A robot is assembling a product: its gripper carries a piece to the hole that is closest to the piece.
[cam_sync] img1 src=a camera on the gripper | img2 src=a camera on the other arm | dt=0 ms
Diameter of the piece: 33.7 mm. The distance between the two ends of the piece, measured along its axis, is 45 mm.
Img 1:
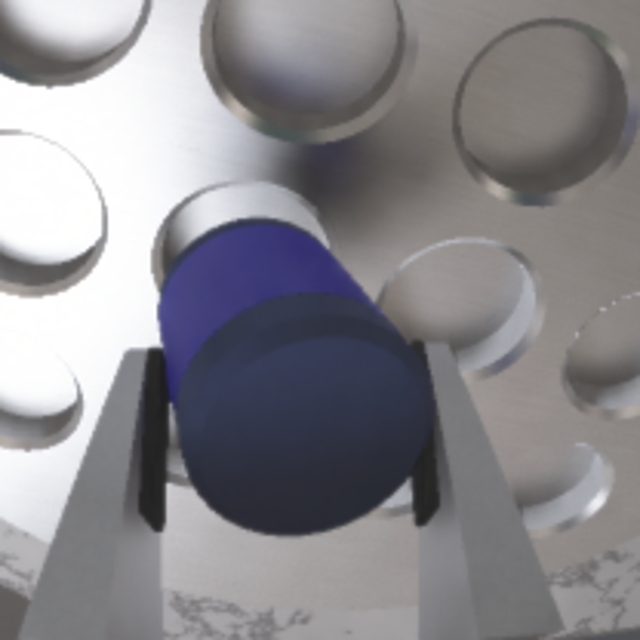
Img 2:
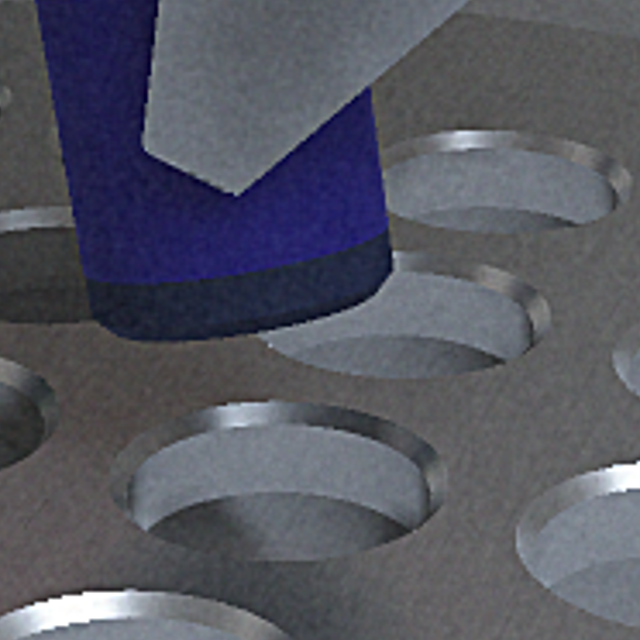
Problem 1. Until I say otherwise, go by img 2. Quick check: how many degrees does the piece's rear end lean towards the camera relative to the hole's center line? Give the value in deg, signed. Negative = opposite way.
-13
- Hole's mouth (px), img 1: (245, 267)
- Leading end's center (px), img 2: (244, 307)

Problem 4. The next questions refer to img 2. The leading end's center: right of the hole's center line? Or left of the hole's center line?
Left

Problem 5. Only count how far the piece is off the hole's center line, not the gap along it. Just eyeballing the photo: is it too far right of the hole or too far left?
It's too far left.
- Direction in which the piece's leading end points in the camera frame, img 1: [-0.22, -0.41, 0.89]
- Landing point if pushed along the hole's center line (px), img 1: (253, 250)

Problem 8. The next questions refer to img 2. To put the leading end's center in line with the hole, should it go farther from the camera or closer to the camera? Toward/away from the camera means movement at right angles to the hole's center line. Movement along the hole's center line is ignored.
Closer
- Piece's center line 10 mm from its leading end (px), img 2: (230, 217)

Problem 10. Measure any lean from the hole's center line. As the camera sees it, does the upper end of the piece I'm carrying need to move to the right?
Yes

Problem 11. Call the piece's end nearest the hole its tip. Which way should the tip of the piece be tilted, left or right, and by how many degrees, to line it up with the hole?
Left, 9 degrees
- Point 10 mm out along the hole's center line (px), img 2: (279, 397)
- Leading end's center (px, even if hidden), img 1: (250, 304)
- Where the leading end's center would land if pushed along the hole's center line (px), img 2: (245, 468)
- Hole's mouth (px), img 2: (278, 477)
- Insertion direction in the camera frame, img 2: [0.00, 0.83, 0.56]
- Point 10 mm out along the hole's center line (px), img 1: (243, 294)

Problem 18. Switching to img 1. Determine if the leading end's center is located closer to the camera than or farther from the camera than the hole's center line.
Closer
